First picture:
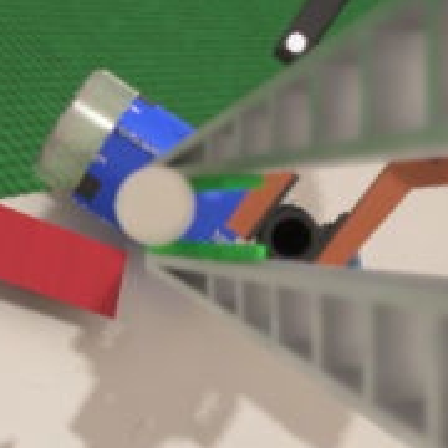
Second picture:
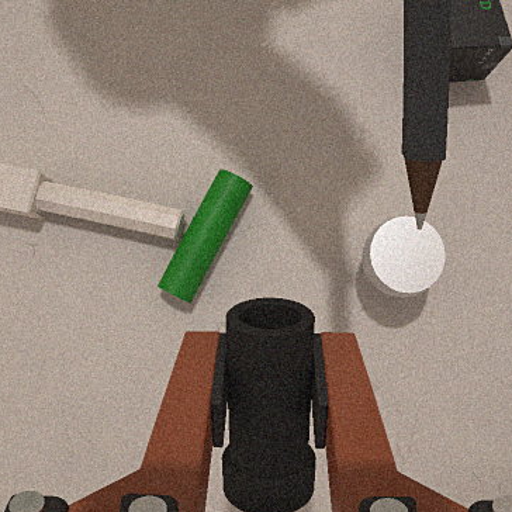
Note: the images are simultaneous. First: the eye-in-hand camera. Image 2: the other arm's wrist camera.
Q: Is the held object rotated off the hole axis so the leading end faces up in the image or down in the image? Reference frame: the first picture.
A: down
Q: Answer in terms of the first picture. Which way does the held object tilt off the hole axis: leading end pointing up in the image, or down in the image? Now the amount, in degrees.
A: 2 degrees down
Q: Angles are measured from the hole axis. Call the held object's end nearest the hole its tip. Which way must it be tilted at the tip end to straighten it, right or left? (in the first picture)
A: right
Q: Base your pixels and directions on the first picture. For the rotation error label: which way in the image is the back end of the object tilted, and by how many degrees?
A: Right, 5°
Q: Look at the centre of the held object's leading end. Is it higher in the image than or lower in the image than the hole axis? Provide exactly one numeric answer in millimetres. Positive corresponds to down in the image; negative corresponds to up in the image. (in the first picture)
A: -3.2
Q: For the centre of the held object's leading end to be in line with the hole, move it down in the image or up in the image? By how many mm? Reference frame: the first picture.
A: 3.2 mm down
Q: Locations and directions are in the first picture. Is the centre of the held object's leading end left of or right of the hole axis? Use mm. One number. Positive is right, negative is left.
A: -31.5
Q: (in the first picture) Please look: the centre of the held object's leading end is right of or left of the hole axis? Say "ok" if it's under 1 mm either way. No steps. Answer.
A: left
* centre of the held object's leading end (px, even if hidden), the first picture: (162, 225)
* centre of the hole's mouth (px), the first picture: (291, 238)
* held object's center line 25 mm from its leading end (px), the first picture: (162, 223)
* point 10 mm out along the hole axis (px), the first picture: (293, 239)
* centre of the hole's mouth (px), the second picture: (270, 314)
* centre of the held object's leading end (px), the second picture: (419, 228)
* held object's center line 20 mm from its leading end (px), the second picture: (424, 122)
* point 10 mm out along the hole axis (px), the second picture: (270, 256)
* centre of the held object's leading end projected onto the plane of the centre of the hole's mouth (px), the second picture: (414, 280)
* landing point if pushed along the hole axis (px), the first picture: (166, 224)
